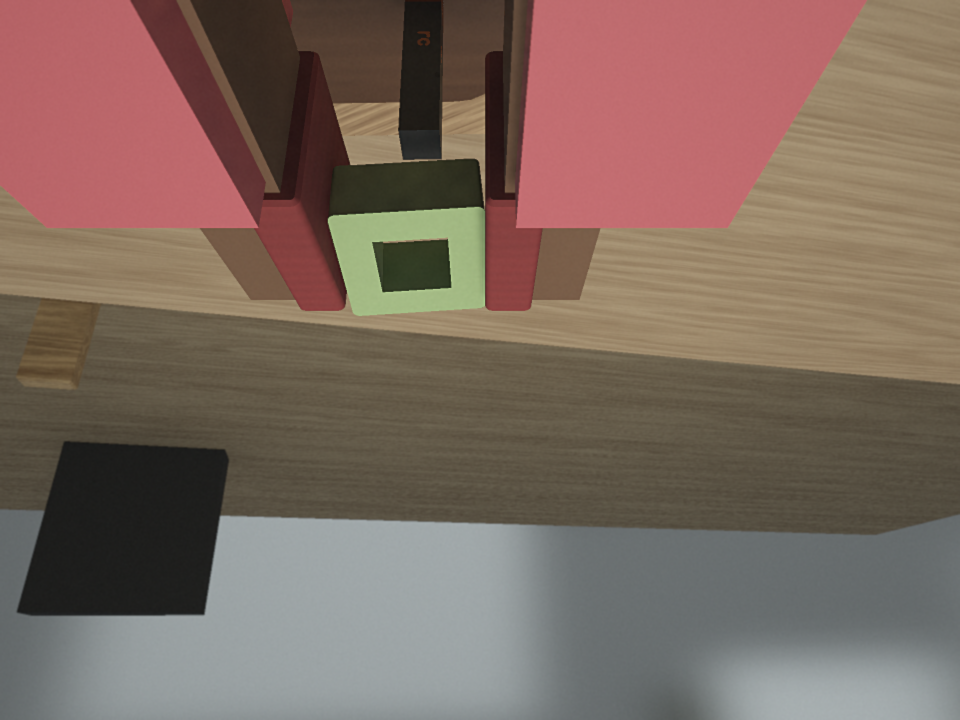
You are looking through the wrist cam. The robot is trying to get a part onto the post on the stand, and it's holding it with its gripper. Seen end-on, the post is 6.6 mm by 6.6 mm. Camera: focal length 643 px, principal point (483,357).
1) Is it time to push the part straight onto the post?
Not yet. Swing the part's tail end 2 deg left and 10 deg to the far side, pivoting on its leading end. Shift the part 7.0 mm to the far side. Then guide it straight on.

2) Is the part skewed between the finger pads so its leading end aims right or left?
left
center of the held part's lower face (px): (412,216)
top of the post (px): (420,145)
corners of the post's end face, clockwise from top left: (398,130), (439,129), (441,159), (402,159)
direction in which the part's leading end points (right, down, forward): [-0.08, -0.81, 0.58]
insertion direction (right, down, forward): [-0.02, -0.90, 0.44]
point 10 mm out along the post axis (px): (419,192)
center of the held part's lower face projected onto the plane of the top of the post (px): (416,112)
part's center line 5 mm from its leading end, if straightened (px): (411,245)
